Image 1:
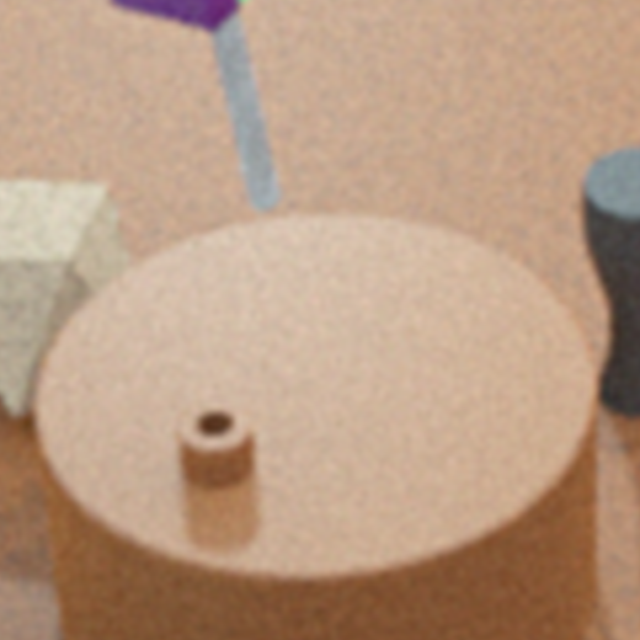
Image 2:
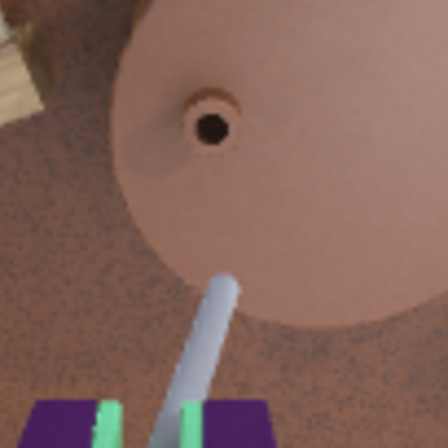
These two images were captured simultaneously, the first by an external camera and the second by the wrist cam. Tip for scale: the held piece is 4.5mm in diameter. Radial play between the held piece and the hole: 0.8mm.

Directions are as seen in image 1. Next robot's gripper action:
Swing the held piece's tail end 7 degrees right and 7 degrees farther from the camera, pivoting on its tip. Shift the held piece 9.4 mm left and 3.8 mm farther from the camera. Then push it straight in.
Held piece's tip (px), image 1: (265, 200)
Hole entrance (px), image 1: (214, 423)
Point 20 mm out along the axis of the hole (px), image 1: (205, 314)
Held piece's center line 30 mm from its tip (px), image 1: (228, 38)
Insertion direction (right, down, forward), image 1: [0.02, 0.84, 0.54]
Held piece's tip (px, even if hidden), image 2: (224, 286)
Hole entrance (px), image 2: (211, 129)
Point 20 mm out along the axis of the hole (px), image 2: (211, 169)
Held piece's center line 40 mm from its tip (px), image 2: (171, 440)
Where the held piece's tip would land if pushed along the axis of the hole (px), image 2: (220, 181)
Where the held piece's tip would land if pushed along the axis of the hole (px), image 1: (281, 435)
